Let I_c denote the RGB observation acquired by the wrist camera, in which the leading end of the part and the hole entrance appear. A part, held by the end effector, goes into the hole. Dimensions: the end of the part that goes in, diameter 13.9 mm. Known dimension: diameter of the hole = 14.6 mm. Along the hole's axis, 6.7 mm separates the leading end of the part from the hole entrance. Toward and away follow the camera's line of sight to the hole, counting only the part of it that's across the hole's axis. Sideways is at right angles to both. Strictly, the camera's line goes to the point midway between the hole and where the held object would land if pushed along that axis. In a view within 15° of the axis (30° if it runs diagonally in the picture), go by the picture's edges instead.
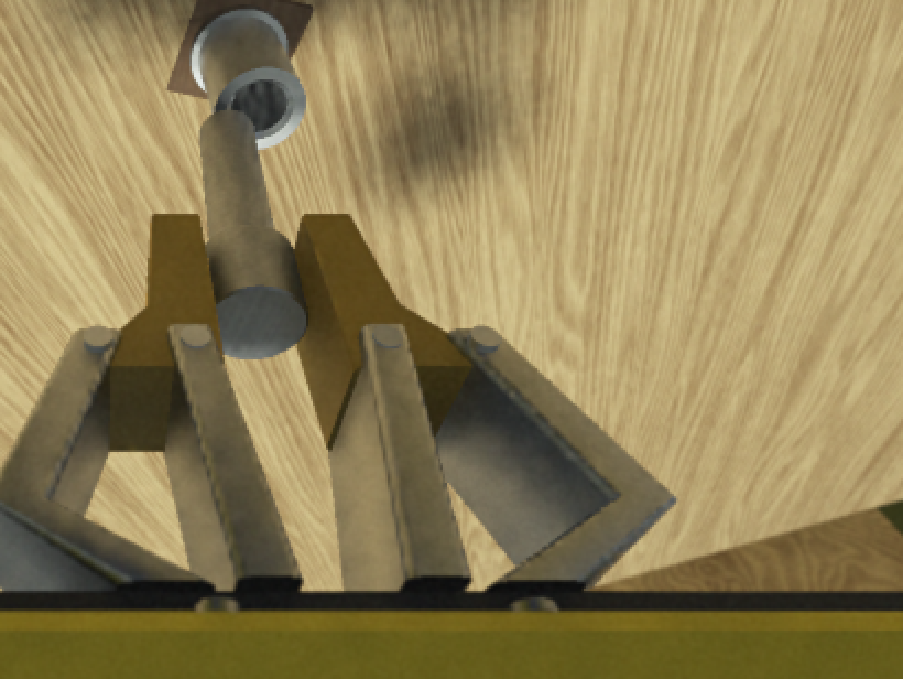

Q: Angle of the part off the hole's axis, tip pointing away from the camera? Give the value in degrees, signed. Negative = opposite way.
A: 2
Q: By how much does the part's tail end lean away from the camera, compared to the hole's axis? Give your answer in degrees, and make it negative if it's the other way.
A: -2
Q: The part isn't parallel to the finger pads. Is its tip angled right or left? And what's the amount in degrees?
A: Right, 3 deg
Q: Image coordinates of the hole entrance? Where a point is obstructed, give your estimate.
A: [259, 110]
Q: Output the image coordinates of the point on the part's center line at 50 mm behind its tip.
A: [245, 262]
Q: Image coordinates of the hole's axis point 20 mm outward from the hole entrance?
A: [276, 152]
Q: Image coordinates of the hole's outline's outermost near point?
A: [252, 86]
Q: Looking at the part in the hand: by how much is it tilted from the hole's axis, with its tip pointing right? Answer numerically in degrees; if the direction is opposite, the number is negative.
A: 4
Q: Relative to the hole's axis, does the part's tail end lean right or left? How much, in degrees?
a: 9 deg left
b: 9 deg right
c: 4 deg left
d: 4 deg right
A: c
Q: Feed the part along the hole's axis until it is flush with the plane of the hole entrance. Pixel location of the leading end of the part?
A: [222, 120]
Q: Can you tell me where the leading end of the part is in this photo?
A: [226, 134]
